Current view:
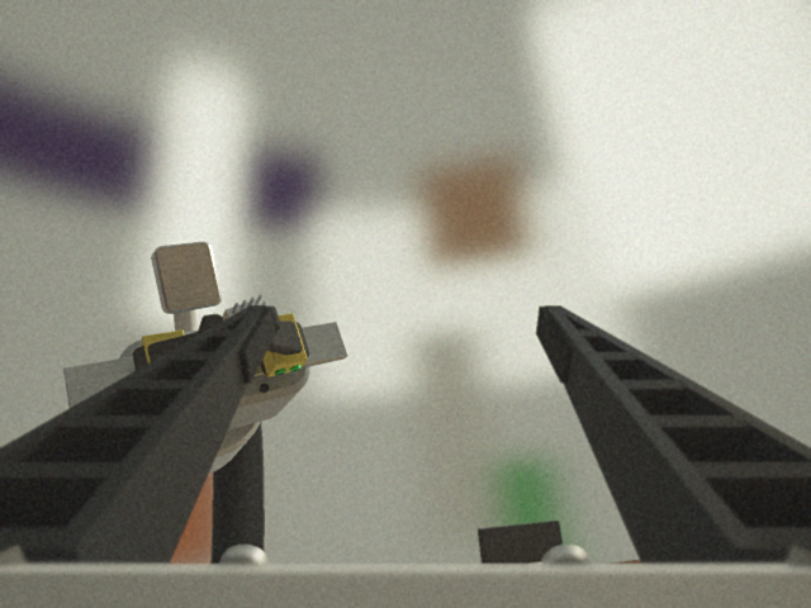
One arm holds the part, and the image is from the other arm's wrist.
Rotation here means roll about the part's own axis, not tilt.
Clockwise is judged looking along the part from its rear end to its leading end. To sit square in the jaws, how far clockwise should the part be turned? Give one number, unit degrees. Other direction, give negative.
-12

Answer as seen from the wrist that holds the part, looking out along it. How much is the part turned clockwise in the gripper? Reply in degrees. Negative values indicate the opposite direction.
12
